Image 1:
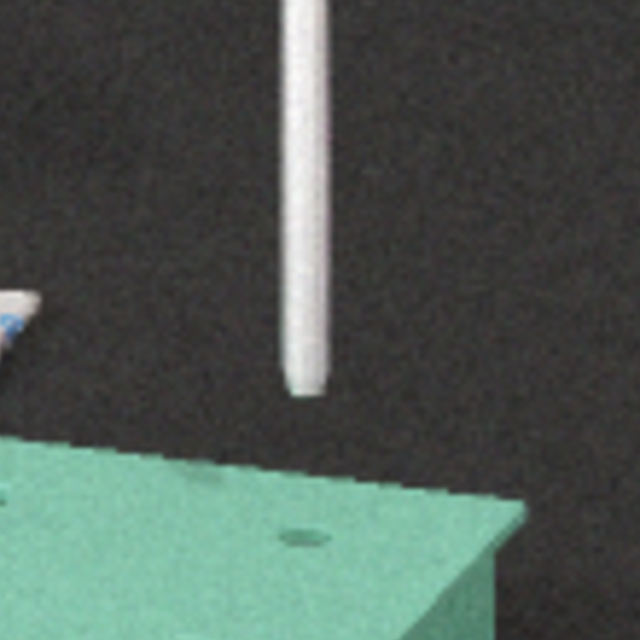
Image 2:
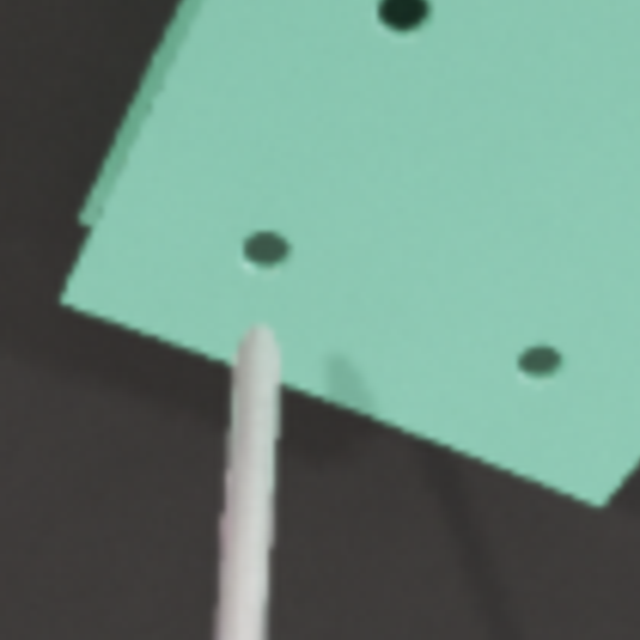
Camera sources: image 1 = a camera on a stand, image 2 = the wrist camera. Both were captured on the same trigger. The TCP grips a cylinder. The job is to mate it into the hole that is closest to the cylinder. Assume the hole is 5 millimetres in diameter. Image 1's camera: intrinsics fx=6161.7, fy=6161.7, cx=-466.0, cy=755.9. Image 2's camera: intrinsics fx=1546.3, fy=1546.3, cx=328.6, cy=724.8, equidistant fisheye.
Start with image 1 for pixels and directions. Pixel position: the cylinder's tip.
(306, 396)
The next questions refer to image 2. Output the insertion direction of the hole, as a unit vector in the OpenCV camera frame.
[0.00, -0.78, 0.63]
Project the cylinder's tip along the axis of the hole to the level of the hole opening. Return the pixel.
(264, 253)
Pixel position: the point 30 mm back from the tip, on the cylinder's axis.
(241, 622)
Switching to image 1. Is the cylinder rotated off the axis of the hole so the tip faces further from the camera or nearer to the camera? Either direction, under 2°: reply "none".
nearer
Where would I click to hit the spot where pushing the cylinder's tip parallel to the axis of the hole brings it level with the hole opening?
(306, 533)
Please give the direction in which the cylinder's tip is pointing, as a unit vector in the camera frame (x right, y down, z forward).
[0.01, 1.00, 0.02]
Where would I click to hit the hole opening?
(305, 534)
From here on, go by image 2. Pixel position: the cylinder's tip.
(259, 333)
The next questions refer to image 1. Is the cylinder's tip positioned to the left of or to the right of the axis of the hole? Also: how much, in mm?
0 mm
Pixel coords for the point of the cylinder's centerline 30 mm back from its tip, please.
(305, 81)
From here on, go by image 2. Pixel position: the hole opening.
(265, 253)
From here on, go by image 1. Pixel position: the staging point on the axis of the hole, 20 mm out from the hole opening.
(304, 338)
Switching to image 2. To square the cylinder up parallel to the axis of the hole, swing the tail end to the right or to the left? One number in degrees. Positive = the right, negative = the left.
0
